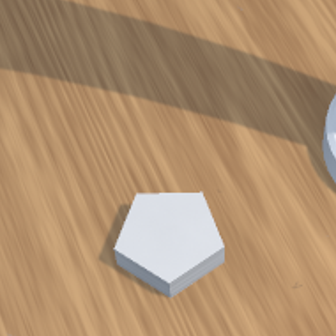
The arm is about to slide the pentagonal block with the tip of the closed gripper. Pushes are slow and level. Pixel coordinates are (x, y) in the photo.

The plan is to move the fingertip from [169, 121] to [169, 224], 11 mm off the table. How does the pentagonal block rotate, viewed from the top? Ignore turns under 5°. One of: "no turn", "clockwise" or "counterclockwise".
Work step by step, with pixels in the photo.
In the photo, it goes mostly down.
The center of mass is at [170, 240].
The push's line passes through the center of mass.
Pushing down, through the center of mass, slides it with almost no turn.
Answer: no turn
